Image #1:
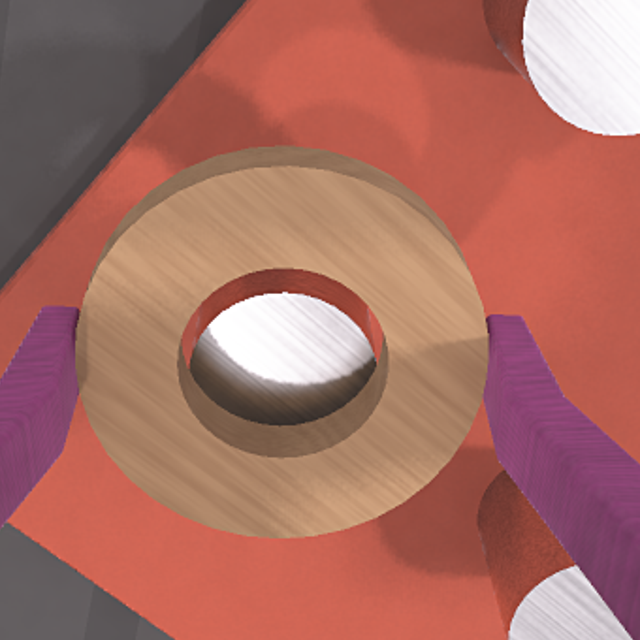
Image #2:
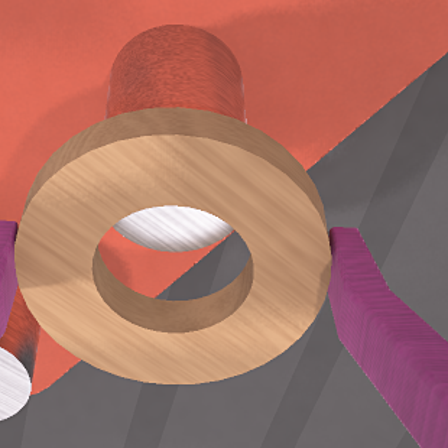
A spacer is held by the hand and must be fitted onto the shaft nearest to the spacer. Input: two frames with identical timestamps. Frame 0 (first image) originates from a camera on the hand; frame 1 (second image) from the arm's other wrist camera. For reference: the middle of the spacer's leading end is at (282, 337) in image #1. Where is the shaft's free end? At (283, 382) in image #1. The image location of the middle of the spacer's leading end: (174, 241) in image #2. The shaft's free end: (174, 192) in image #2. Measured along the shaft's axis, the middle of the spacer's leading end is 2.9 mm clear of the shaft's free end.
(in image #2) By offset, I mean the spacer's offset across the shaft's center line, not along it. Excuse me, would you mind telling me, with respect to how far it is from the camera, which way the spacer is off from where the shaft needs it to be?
Too far from the camera

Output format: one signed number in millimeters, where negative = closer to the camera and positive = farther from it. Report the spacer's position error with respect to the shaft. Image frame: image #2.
7.2

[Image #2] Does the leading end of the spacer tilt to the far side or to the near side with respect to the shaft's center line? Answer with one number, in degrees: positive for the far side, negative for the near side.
2.5

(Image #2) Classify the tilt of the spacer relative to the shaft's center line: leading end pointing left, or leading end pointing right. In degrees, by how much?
right, 1.3°
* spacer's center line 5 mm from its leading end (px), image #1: (283, 356)
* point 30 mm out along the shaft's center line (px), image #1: (281, 505)
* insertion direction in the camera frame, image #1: [-0.02, -0.42, 0.91]
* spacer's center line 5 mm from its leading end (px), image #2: (173, 261)
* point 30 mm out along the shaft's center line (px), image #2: (171, 331)
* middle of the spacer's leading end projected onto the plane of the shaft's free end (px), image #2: (175, 229)
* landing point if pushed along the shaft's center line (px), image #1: (282, 328)

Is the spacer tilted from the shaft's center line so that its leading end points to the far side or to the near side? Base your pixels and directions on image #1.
near side

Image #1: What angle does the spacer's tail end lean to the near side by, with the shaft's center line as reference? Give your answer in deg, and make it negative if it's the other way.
-2.5
